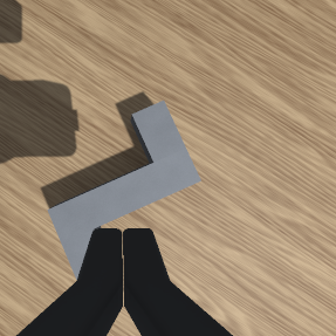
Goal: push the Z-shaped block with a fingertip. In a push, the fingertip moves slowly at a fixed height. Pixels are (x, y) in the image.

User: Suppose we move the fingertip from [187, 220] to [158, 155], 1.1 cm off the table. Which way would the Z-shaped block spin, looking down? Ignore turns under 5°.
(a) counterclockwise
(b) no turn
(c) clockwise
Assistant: a
